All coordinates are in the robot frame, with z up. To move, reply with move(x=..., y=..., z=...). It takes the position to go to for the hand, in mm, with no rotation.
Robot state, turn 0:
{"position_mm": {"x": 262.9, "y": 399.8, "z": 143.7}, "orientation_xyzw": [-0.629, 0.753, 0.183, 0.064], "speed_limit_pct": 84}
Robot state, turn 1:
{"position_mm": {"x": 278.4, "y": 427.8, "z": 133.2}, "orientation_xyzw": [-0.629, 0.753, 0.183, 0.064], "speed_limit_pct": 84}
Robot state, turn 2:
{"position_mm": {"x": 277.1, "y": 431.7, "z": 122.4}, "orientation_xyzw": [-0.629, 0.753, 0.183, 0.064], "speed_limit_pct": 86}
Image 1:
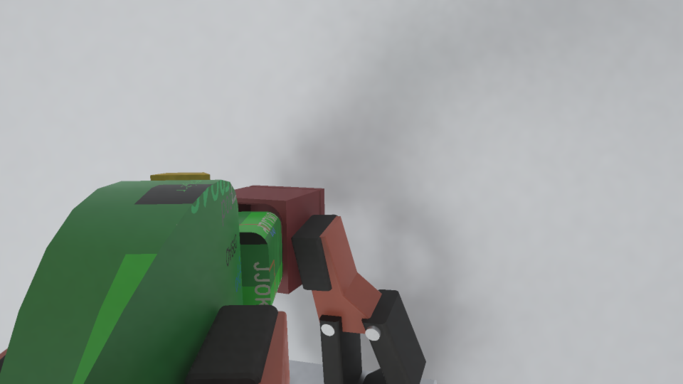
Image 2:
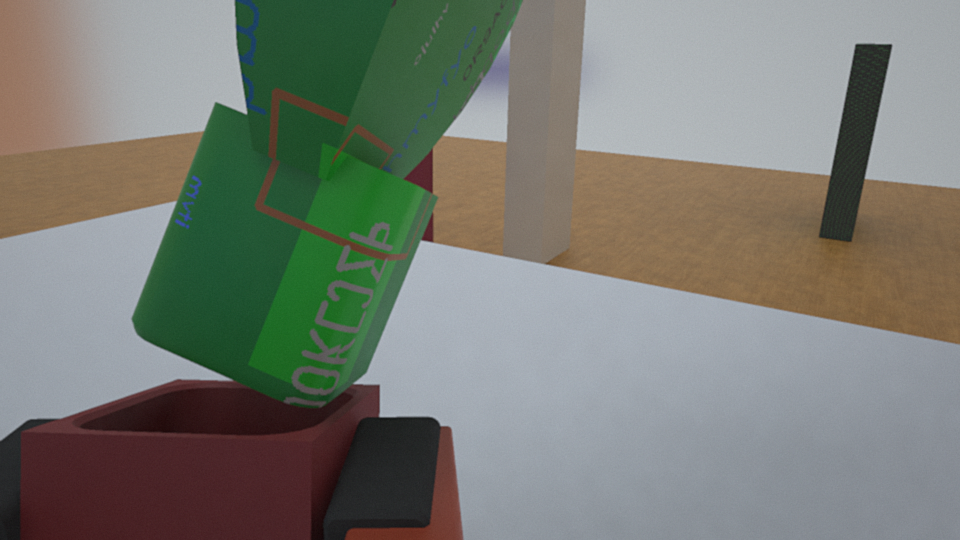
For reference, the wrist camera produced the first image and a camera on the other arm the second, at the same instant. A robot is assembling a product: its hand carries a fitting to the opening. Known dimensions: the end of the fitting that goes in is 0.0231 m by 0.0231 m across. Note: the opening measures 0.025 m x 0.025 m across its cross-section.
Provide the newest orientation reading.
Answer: [-0.629, 0.753, 0.183, 0.064]
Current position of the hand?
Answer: {"x": 277.1, "y": 431.7, "z": 122.4}
